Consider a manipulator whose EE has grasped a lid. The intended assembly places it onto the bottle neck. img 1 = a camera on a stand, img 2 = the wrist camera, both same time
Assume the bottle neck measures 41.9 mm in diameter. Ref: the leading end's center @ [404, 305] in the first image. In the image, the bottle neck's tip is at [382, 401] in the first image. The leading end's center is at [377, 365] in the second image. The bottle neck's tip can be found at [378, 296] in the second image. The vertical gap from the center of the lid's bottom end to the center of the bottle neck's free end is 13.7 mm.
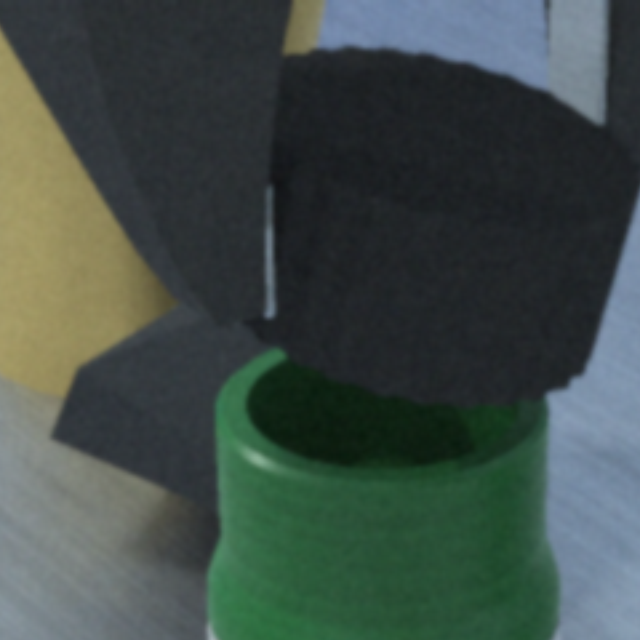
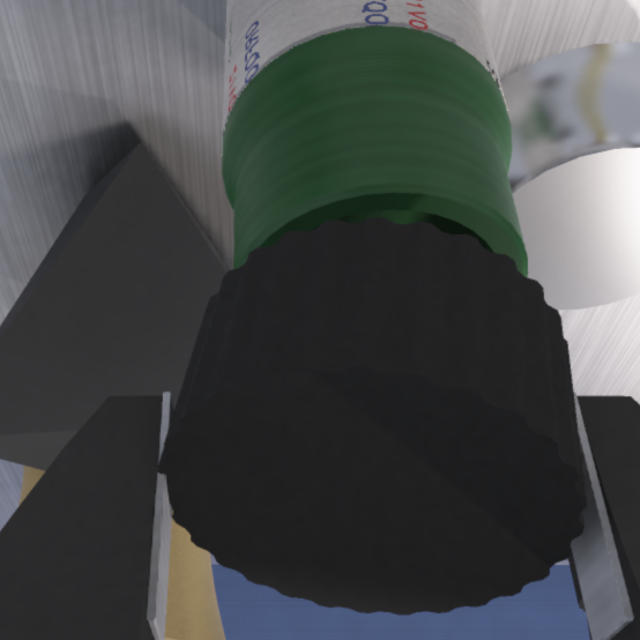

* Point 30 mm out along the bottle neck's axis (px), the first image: [380, 178]
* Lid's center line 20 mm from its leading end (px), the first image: [441, 157]
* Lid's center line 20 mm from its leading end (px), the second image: [364, 489]
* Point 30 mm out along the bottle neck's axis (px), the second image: [398, 485]
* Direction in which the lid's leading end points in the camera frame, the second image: [0.17, -0.72, 0.67]
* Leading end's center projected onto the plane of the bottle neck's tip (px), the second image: [369, 285]
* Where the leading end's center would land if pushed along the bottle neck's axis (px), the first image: [405, 405]

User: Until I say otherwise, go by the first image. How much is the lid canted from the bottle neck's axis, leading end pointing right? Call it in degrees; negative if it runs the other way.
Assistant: -13

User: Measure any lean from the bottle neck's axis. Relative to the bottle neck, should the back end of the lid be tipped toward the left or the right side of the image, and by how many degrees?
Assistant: Toward the left side, 13 degrees

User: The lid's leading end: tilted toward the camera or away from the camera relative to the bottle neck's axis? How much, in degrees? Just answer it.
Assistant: Away, 1°

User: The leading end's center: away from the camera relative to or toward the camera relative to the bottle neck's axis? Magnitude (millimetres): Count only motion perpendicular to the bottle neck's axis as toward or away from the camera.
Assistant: Toward, 1 mm

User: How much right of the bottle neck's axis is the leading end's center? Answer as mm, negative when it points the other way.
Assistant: 3

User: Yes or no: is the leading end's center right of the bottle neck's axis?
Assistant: Yes

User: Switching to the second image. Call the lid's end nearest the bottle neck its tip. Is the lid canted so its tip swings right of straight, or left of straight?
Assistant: Right

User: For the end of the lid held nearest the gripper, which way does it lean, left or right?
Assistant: left
